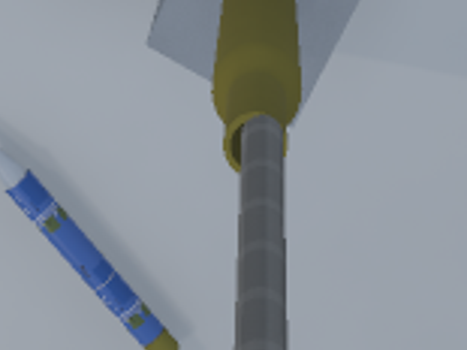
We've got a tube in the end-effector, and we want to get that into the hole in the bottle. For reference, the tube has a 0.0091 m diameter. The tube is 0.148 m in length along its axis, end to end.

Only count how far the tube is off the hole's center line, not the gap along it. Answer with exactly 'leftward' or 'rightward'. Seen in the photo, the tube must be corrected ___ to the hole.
leftward
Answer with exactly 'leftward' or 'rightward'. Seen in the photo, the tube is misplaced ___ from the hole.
rightward
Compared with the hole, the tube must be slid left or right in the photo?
Left
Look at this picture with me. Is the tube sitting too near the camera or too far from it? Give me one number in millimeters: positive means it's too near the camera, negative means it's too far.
+4.1 mm
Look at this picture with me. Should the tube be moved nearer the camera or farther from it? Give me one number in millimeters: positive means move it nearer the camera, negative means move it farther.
-4.1 mm
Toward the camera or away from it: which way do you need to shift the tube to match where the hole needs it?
Away
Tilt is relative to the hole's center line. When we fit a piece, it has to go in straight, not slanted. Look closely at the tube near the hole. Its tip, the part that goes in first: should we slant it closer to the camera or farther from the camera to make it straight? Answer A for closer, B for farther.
B
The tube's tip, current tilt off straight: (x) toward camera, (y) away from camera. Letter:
x
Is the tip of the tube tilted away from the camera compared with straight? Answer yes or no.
no
